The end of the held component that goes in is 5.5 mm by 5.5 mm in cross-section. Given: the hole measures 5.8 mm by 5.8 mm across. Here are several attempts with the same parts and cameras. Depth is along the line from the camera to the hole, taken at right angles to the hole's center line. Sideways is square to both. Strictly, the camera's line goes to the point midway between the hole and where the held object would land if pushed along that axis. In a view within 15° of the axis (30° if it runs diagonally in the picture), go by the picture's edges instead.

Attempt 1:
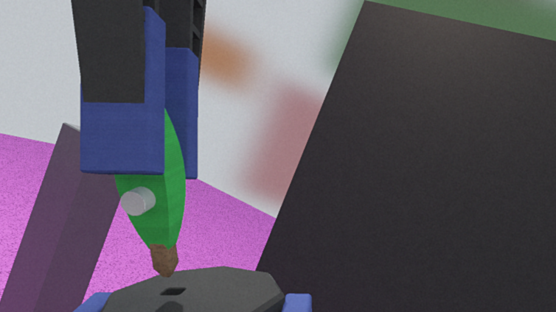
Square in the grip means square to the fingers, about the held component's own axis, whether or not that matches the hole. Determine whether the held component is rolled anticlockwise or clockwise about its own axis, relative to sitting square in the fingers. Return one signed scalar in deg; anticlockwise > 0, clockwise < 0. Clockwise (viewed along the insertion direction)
-6
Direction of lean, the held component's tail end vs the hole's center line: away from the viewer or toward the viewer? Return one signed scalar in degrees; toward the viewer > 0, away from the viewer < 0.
+10
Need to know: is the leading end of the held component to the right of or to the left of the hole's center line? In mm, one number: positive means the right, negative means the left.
-1.2
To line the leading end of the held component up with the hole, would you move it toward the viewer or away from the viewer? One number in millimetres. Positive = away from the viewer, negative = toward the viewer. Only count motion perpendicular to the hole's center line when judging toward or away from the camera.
+2.3
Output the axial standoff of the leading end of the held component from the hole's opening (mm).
5.9 mm

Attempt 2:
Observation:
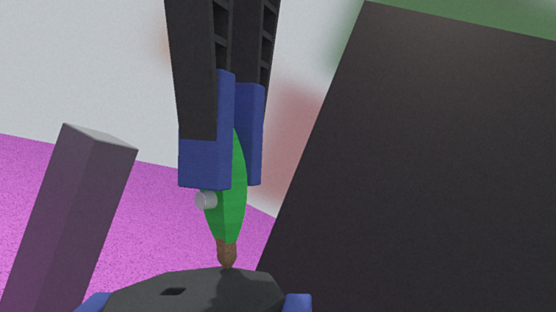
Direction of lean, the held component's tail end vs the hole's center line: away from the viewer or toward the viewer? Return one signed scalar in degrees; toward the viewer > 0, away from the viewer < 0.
-2
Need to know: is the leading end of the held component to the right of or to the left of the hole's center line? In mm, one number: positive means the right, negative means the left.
+16.8
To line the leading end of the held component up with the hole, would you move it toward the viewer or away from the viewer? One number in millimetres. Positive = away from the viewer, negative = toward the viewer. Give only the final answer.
-16.8
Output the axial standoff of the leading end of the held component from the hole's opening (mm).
0.2 mm

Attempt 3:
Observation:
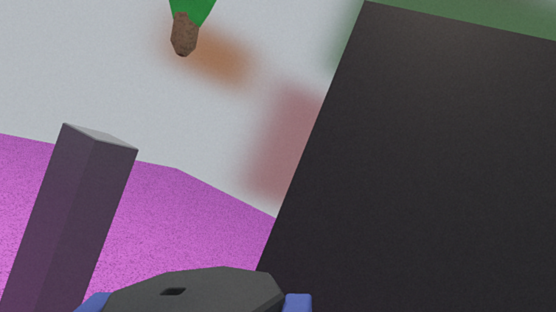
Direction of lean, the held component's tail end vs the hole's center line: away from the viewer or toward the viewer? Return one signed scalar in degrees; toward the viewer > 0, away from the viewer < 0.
-4
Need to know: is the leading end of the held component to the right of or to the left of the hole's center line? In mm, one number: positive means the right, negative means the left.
+5.3
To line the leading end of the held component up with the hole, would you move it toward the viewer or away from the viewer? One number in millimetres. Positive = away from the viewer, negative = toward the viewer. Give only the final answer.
-3.0
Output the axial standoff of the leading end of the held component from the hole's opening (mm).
68.8 mm

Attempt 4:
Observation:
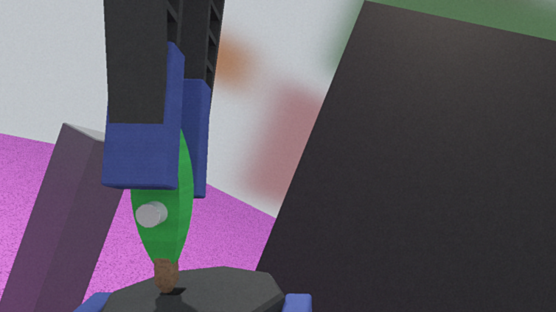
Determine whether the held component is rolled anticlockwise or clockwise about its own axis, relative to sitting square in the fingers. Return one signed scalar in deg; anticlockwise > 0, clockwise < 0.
+1
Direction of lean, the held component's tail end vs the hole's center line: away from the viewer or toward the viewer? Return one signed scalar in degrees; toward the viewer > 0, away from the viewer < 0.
+4
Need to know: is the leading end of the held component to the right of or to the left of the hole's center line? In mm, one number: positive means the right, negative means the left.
-1.5
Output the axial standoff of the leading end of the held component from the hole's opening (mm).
0.2 mm
